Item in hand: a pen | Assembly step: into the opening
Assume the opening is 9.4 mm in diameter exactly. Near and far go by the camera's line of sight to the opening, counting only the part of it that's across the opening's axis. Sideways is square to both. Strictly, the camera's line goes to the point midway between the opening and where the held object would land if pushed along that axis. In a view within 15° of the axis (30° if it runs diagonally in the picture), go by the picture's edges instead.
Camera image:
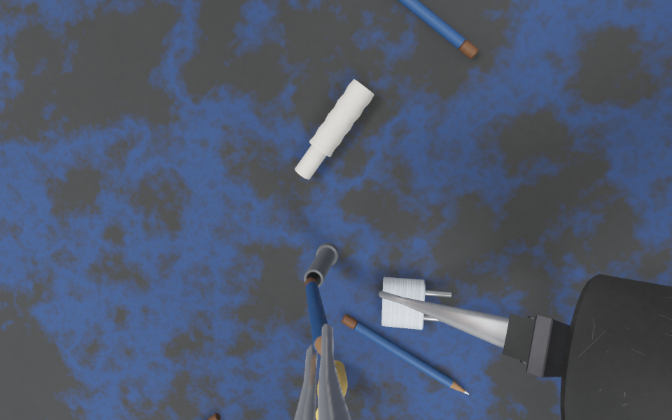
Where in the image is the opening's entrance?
(313, 279)
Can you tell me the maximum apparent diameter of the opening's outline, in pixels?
15 px
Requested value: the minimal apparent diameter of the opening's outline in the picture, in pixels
14 px
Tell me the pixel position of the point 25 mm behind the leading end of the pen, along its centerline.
(313, 294)
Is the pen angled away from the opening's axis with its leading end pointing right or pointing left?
Left
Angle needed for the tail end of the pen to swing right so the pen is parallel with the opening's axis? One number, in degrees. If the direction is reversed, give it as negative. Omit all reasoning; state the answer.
-9.6
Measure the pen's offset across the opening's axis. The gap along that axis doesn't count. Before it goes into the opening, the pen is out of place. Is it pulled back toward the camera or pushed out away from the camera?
Pushed out
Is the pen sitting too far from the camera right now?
Yes
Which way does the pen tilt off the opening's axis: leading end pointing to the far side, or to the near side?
Far side
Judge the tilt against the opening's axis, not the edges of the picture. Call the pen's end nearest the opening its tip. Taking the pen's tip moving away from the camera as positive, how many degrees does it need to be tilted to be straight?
-15.0°
